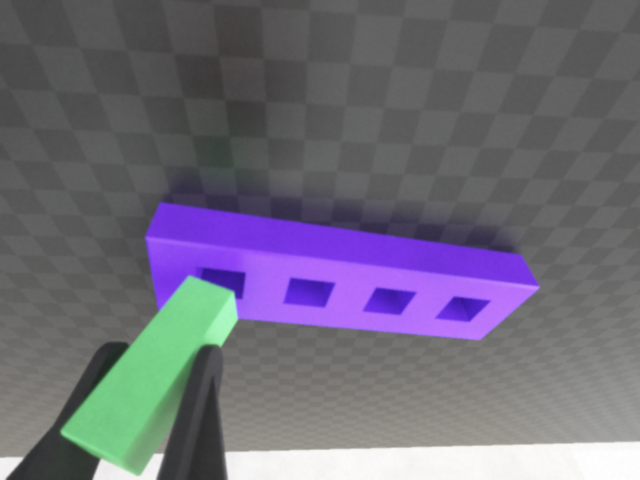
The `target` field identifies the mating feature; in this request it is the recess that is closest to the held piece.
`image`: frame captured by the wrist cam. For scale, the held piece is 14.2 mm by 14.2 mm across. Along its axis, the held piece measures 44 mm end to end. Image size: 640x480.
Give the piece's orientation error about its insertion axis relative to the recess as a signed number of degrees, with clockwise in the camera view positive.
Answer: -8°
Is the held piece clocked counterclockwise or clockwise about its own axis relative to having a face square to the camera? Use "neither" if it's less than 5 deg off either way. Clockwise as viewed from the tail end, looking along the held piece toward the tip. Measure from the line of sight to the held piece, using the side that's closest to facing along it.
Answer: counterclockwise
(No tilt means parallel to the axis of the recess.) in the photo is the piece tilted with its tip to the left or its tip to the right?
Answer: right
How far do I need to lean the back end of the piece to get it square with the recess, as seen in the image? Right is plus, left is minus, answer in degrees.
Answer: 21°
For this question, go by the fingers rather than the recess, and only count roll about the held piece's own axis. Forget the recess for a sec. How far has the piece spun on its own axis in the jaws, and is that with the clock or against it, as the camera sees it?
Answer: 5 degrees with the clock
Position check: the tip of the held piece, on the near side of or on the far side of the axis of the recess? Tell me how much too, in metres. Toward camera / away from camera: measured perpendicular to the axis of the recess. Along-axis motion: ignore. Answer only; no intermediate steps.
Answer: near side, 0.0024 m
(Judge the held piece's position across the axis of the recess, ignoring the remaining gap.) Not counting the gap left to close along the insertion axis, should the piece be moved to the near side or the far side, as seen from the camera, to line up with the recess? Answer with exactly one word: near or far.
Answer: far
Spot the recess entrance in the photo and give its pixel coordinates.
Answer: [220, 284]
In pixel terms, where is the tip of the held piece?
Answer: [214, 297]
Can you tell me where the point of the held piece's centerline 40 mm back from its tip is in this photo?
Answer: [114, 438]
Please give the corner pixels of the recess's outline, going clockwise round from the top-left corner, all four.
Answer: [195, 266], [246, 272], [242, 299], [196, 295]
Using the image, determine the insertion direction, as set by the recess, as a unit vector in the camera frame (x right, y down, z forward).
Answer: [-0.04, -0.72, 0.69]
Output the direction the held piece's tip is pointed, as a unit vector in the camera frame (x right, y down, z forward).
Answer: [0.33, -0.65, 0.69]
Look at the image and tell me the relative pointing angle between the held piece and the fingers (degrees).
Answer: 18 deg
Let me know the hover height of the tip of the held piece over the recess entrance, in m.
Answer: 0.0067 m
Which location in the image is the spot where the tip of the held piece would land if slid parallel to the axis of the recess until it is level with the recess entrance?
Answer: [218, 279]
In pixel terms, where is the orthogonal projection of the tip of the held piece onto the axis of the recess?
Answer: [216, 302]
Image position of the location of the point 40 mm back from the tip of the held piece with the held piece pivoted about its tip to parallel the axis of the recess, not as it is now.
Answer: [182, 452]
